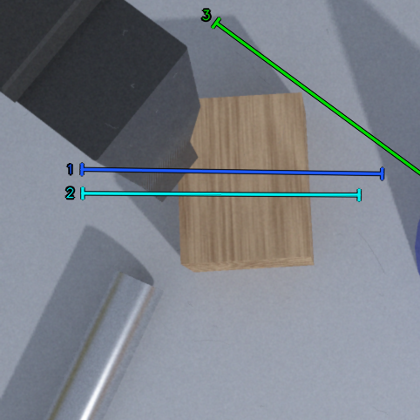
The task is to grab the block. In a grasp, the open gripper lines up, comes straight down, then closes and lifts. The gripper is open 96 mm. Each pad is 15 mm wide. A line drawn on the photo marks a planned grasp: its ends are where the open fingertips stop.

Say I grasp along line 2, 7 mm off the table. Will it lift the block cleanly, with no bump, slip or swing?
Yes
